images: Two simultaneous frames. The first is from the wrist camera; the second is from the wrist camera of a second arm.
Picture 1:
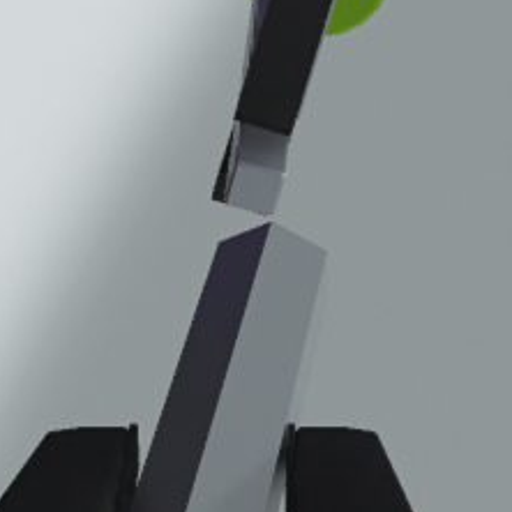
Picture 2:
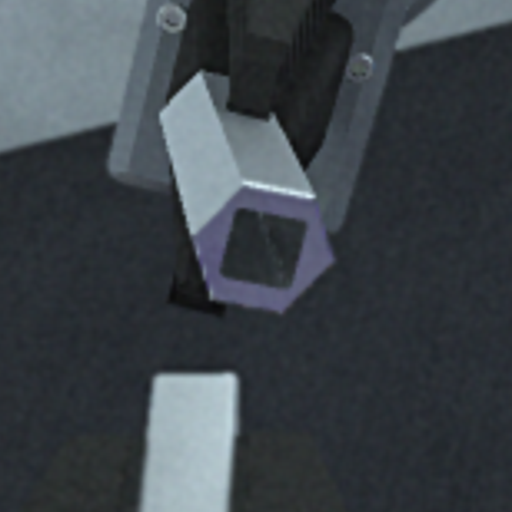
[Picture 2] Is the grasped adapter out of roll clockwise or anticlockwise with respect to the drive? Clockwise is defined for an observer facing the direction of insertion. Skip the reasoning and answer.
anticlockwise
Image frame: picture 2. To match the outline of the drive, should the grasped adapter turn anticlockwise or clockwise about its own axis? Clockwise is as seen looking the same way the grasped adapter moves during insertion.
clockwise
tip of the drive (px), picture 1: [254, 190]
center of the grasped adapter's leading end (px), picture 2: [263, 249]
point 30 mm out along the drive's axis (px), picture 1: [238, 332]
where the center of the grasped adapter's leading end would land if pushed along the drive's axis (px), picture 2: [261, 381]
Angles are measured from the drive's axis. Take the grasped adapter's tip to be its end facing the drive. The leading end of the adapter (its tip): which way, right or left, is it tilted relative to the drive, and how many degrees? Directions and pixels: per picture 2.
Right, 7°
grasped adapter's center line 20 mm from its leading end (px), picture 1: [238, 397]
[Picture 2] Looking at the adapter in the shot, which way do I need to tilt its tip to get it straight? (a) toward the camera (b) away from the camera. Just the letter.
b
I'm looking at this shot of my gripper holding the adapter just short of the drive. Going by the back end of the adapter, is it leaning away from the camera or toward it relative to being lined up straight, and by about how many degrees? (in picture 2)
Away from the camera, 6°
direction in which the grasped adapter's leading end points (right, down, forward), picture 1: [0.15, -0.59, 0.79]
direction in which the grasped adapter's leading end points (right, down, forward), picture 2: [0.13, 0.28, -0.95]
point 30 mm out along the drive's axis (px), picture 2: [209, 246]
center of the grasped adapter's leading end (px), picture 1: [274, 270]
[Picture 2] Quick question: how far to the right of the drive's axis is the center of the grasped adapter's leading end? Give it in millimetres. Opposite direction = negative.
+5
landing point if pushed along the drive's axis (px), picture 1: [283, 159]
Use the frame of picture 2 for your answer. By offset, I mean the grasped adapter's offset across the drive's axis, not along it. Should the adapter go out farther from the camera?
Yes
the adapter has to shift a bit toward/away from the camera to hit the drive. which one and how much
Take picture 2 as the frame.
away, 3 mm
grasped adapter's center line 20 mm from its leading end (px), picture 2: [239, 185]
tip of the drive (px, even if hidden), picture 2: [196, 408]
